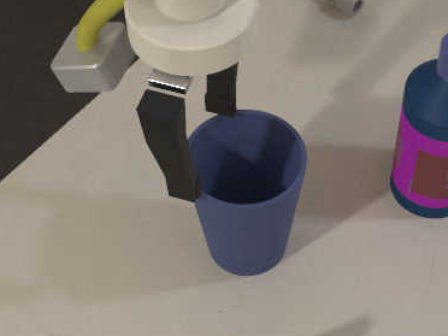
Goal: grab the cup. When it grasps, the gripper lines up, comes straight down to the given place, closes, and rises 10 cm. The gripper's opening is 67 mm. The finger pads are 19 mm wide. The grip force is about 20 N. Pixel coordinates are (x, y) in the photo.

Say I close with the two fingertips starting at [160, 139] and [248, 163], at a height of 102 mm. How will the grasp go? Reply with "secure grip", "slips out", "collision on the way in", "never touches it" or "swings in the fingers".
secure grip
